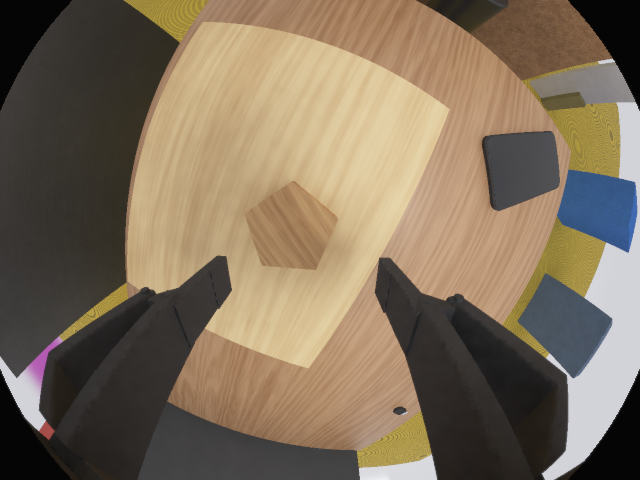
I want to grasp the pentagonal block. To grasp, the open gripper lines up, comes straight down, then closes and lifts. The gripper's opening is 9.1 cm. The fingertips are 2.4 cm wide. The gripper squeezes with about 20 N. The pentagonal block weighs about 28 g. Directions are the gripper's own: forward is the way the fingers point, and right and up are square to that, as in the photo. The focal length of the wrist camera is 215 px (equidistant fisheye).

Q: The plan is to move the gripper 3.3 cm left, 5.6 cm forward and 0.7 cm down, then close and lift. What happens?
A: A finger hits the pentagonal block on the way in.

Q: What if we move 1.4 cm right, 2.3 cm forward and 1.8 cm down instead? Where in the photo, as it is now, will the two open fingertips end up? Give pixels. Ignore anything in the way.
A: [261, 282] and [384, 282]

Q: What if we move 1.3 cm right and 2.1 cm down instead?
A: [252, 303] and [391, 304]

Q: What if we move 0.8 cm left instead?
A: [218, 273] and [364, 276]

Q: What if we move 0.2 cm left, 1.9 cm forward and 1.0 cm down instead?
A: [238, 275] and [365, 277]
